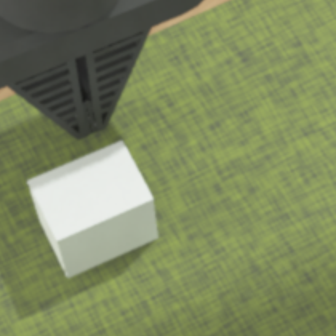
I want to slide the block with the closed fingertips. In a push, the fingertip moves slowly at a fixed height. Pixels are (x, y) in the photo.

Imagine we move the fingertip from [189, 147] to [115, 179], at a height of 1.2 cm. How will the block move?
It slides, and turns counterclockwise by about 10° (seen from above).
